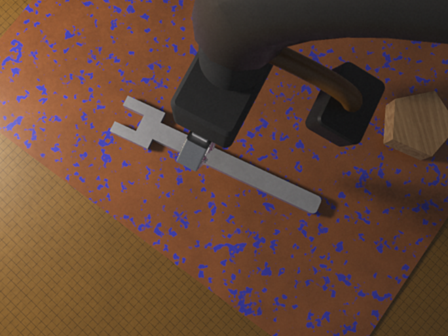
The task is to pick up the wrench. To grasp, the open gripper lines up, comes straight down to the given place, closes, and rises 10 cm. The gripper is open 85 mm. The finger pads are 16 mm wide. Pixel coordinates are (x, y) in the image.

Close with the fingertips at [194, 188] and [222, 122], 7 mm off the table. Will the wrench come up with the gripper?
Yes
